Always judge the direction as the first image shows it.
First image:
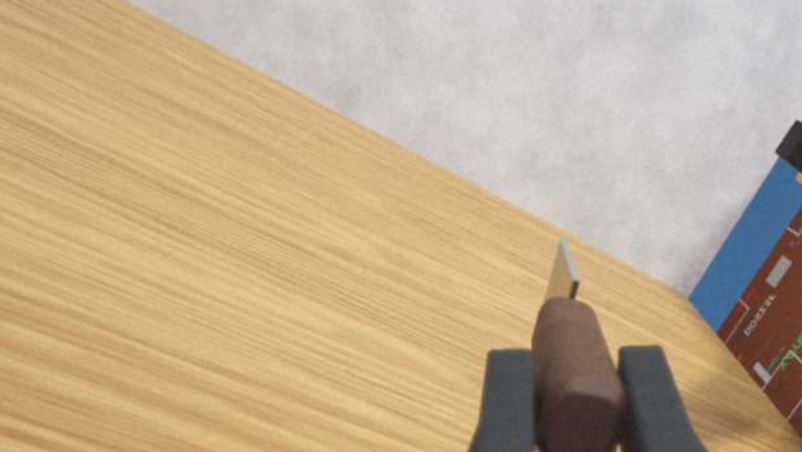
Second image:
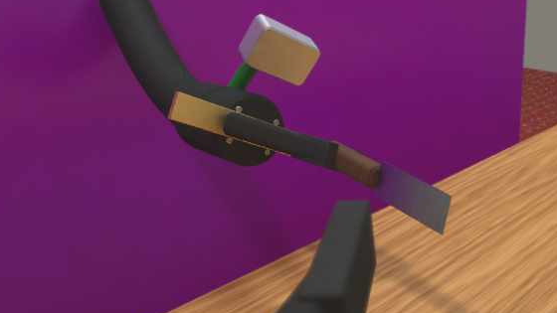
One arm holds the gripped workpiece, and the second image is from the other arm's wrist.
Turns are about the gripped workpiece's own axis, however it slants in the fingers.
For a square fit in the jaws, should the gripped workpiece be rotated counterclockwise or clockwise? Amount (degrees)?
counterclockwise, 16 degrees
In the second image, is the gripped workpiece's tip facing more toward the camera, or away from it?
toward
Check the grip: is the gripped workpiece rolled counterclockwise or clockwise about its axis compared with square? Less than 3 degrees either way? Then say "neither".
clockwise
